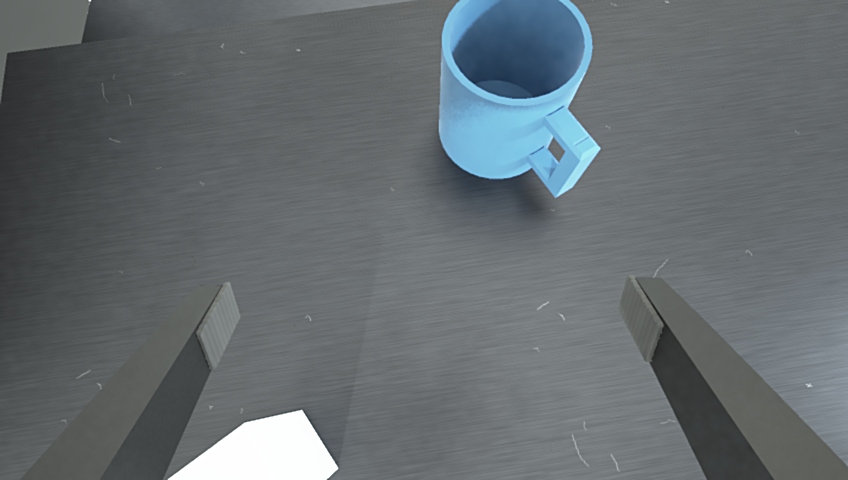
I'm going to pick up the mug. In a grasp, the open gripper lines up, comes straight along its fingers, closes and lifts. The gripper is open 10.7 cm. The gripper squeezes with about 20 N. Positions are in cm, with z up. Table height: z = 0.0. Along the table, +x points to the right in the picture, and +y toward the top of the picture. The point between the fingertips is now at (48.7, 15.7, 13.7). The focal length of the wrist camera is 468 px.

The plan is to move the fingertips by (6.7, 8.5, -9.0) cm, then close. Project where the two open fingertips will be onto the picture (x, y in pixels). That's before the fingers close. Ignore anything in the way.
(454, 163) and (663, 159)

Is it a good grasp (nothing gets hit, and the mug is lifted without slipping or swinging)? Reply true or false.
true
